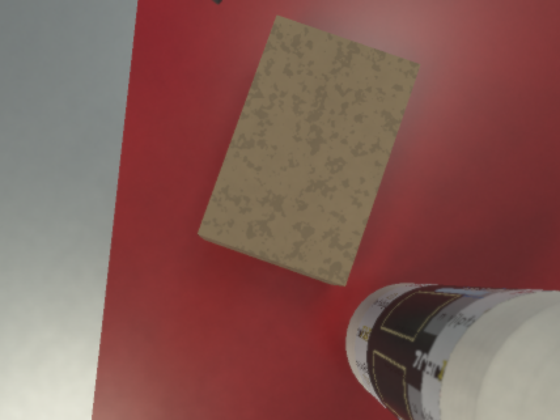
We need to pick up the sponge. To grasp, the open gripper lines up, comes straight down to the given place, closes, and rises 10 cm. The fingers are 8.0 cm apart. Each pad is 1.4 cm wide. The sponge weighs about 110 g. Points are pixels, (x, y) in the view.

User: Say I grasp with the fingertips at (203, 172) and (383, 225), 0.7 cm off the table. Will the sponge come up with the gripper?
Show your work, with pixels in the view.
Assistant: Way in: clear.
The fingers overlap it by 1.8 cm from their tips.
Width at the pads: 5.9 cm
Once gripped, the pads press on it head-on.
Weight: about 110 g
Center of mass: (305, 157), 1.7 cm horizontally from the middle of where it's gripped
The pads can hold that.
Answer: Yes
